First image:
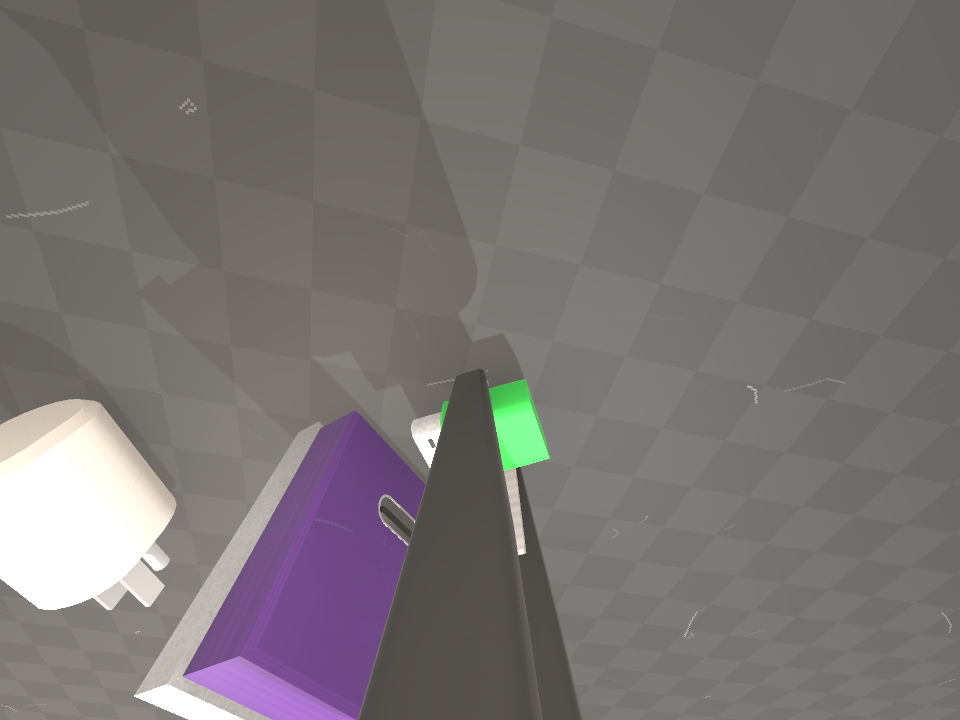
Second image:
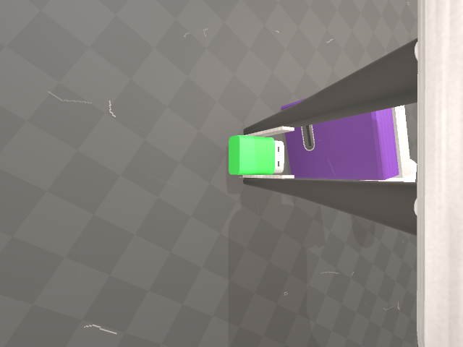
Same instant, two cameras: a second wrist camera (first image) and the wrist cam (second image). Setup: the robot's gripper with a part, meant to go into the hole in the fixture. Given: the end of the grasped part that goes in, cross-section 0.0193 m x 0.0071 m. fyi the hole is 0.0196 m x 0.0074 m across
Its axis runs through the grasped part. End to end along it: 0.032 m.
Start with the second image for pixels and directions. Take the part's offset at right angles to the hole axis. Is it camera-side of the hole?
No.
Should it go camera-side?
Yes.
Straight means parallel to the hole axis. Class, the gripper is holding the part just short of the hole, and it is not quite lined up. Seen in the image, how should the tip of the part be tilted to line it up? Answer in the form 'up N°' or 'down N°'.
up 12°
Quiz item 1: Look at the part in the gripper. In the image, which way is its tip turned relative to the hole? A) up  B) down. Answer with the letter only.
B
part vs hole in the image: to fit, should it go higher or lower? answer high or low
high
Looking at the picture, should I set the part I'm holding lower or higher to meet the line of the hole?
higher
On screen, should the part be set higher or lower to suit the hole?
higher
